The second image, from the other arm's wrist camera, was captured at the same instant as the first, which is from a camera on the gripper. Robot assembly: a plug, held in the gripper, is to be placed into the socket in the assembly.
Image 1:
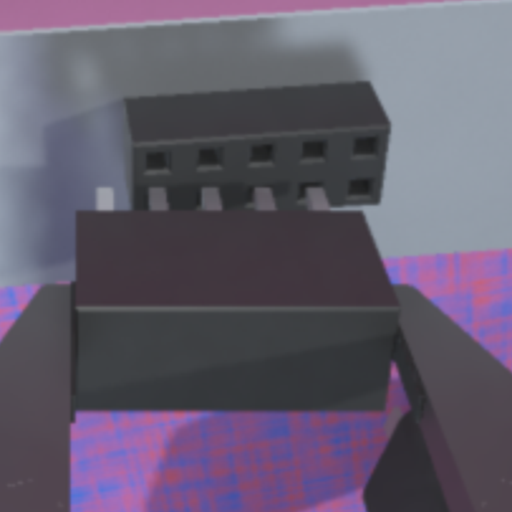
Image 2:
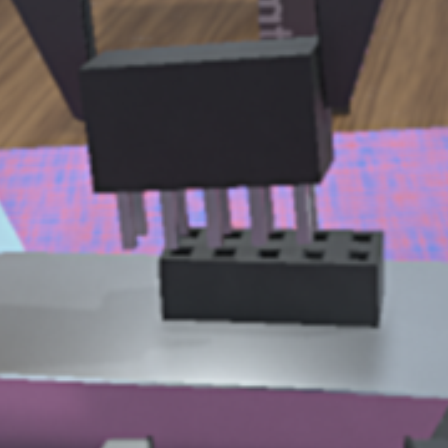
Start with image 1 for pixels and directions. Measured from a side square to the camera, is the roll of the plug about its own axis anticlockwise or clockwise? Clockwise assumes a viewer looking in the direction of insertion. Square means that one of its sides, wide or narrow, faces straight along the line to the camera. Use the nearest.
Clockwise

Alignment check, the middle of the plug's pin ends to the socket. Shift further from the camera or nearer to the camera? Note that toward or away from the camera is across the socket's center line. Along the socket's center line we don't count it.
Nearer

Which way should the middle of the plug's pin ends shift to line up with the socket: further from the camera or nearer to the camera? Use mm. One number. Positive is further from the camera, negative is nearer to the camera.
-2.4

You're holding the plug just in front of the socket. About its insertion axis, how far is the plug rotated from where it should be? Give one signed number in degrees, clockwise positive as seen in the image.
+2°

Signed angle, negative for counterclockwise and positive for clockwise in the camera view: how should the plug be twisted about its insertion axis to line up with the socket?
-2°

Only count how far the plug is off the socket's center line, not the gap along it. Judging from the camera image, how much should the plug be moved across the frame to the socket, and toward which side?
9.4 mm toward the right

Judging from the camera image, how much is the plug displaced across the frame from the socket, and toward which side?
9.4 mm toward the left

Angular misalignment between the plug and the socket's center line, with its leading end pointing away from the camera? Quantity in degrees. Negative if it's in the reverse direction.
8
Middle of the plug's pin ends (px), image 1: [208, 216]
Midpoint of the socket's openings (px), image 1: [260, 176]
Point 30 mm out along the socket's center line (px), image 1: [305, 314]
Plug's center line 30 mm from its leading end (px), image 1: [230, 340]
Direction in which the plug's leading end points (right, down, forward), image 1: [0.00, -0.45, 0.89]
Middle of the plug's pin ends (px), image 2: [220, 238]
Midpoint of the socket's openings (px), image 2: [271, 244]
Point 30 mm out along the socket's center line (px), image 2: [265, 89]
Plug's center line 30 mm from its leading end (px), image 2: [204, 76]
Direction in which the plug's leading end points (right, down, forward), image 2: [0.12, 0.96, 0.24]
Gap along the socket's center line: 3.1 mm
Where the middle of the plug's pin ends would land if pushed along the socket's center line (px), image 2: [221, 253]
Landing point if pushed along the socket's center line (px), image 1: [204, 204]

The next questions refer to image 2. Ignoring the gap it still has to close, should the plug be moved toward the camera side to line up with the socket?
No

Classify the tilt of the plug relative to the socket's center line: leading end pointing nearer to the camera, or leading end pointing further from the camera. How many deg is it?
Nearer, 8 degrees

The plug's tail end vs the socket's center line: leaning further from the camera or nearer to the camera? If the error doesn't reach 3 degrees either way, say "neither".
Further

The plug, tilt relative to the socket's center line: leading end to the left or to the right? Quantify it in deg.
Right, 3 degrees

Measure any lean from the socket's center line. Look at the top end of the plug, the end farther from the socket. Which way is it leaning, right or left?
Left
